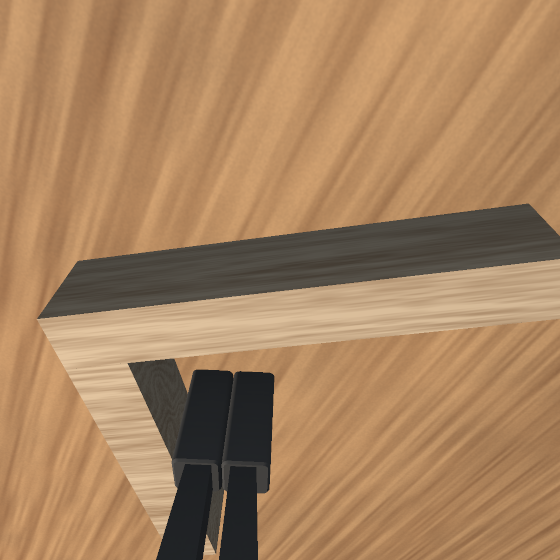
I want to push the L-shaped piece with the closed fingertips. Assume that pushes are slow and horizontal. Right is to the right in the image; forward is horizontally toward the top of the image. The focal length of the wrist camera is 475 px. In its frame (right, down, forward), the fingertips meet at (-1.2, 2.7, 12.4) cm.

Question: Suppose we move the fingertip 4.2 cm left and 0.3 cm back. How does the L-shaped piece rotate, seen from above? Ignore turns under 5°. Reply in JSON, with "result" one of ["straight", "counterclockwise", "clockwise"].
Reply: {"result": "straight"}
